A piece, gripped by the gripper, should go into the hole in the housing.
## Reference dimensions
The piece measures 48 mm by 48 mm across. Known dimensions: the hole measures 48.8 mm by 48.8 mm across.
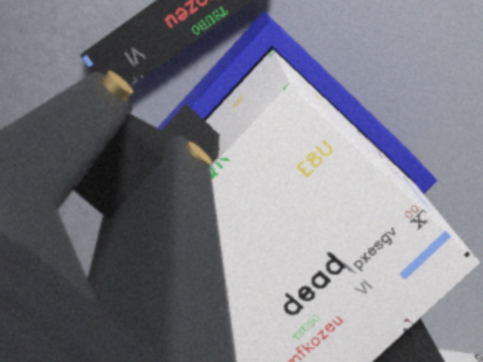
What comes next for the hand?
It's lined up and straight, so guide it straight in.
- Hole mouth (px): [274, 187]
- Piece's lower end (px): [275, 190]
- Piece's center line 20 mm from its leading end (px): [281, 217]
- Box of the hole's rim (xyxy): [134, 45, 415, 315]
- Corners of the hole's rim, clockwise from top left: [271, 45], [415, 182], [277, 315], [134, 193]
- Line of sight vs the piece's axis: 17°
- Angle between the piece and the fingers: 1°
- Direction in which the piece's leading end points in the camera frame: [-0.01, -0.29, 0.96]
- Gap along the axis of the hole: 2.7 mm
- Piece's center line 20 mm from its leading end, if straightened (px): [281, 217]
